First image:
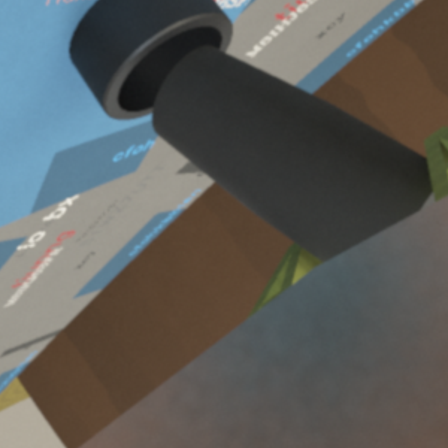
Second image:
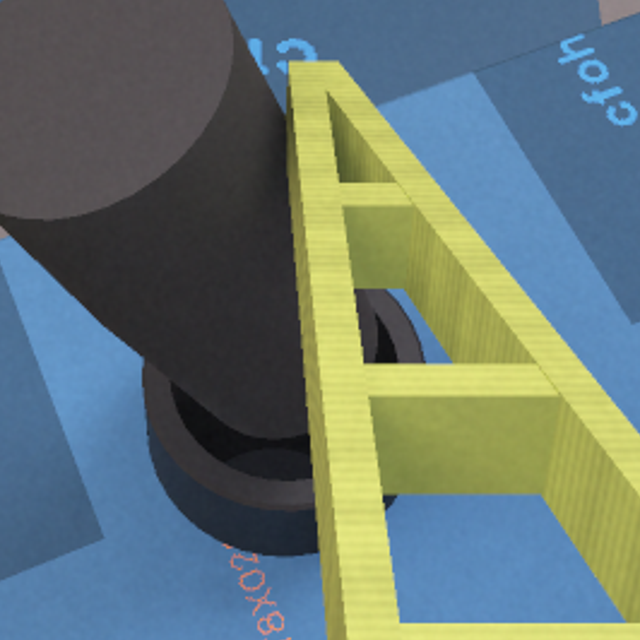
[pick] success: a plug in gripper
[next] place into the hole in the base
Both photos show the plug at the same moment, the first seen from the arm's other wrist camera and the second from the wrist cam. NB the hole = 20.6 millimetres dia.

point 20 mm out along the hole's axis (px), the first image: [240, 164]
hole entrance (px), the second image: [284, 370]

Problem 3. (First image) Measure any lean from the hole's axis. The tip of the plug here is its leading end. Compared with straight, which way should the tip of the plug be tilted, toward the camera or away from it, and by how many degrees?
Toward the camera, 7°

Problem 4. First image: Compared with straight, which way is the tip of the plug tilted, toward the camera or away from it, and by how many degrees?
Away from the camera, 7°
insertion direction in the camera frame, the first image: [-0.62, -0.79, 0.05]

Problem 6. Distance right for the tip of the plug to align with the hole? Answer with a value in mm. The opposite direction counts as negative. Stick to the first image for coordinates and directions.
-0.1
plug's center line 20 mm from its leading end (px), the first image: [286, 154]
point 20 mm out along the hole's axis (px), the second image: [290, 261]

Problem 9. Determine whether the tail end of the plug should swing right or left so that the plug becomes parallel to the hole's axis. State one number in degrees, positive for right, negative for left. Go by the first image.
-18

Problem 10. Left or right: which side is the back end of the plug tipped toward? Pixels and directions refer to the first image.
Right
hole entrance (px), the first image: [170, 70]
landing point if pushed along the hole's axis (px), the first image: [171, 69]
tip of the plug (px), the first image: [187, 92]
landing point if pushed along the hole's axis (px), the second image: [283, 371]
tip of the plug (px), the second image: [284, 346]
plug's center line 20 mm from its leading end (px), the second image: [202, 238]
